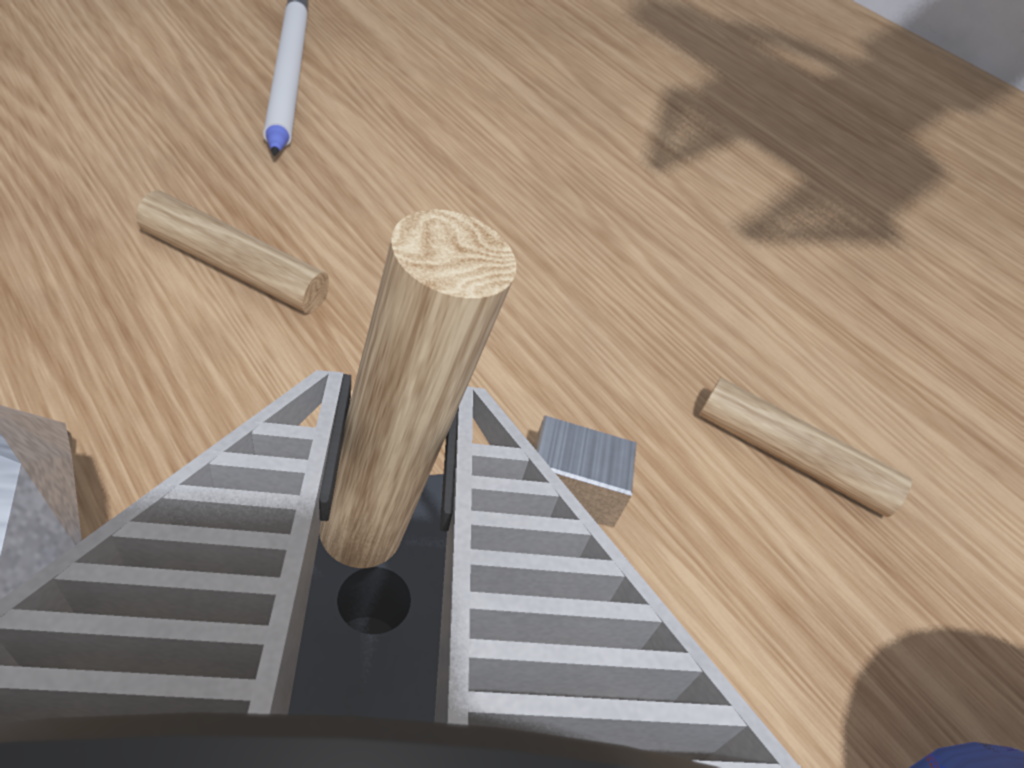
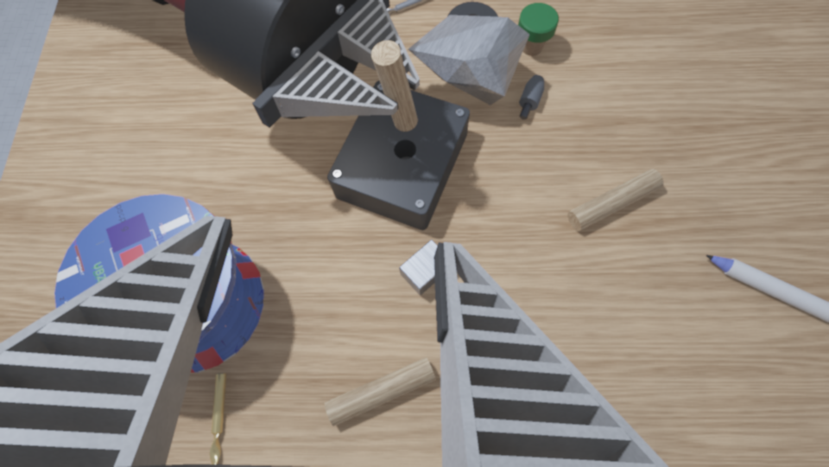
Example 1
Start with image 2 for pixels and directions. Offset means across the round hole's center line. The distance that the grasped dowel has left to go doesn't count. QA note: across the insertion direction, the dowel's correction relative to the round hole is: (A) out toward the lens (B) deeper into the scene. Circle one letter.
A
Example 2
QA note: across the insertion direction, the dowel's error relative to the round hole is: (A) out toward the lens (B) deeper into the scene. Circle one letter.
B
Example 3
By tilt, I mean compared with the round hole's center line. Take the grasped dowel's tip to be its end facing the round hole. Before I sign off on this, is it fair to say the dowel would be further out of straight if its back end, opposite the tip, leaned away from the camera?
No
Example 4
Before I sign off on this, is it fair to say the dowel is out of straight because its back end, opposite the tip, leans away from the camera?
No
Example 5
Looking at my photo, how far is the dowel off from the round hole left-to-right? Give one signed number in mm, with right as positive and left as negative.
+2 mm
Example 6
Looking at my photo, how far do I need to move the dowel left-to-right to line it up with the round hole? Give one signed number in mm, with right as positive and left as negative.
-2 mm
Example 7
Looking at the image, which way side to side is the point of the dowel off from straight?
Right
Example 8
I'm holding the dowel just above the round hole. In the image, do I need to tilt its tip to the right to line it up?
No
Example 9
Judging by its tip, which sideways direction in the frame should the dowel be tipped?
Left
